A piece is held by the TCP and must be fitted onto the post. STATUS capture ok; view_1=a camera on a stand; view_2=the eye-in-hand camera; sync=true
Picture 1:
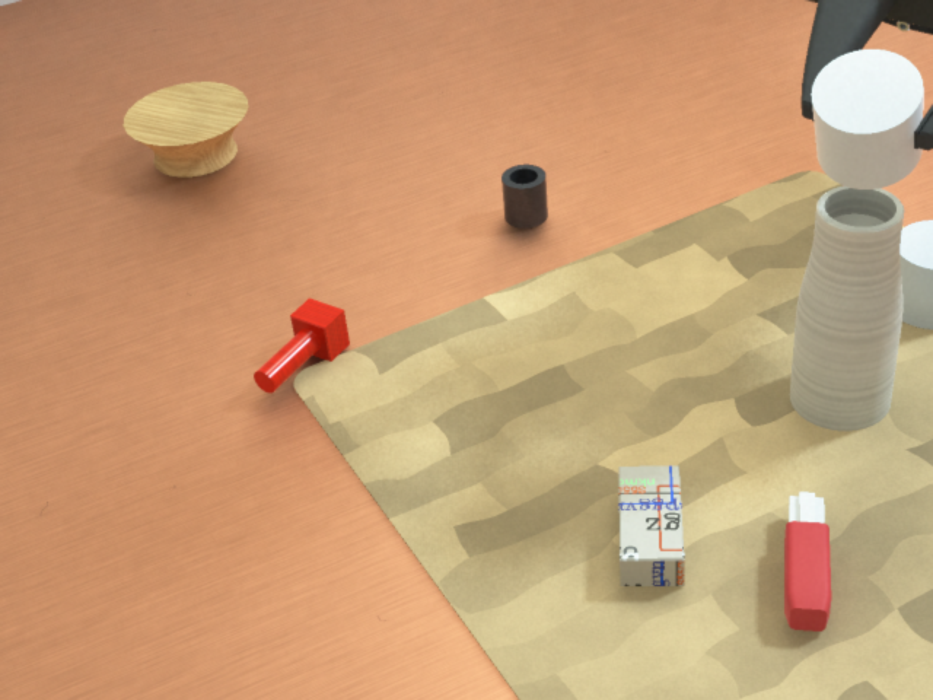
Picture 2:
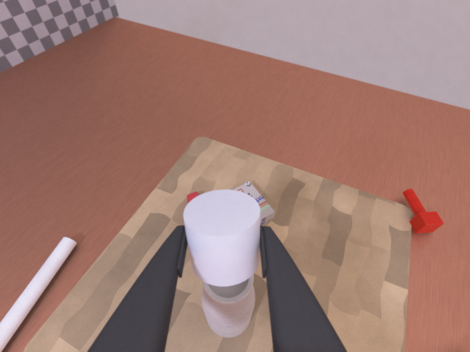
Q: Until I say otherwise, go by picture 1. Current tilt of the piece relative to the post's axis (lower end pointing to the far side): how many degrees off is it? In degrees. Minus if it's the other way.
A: 21
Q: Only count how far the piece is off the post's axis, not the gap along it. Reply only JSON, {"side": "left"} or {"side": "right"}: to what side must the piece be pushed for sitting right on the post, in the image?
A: {"side": "left"}
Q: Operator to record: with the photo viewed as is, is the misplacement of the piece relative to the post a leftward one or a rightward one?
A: Rightward
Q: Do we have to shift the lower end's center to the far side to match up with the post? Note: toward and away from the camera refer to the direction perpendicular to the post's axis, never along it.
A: Yes
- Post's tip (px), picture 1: (860, 207)
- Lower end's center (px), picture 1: (869, 148)
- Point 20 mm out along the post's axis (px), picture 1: (865, 157)
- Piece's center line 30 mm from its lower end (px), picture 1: (866, 90)
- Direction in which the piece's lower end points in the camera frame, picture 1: [0.26, 0.50, 0.83]
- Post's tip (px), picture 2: (228, 275)
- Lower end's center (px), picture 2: (225, 257)
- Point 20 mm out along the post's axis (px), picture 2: (227, 262)
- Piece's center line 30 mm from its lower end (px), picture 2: (221, 210)
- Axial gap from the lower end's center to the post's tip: 24.3 mm
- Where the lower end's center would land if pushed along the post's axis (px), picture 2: (225, 274)
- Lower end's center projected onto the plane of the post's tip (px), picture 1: (862, 208)
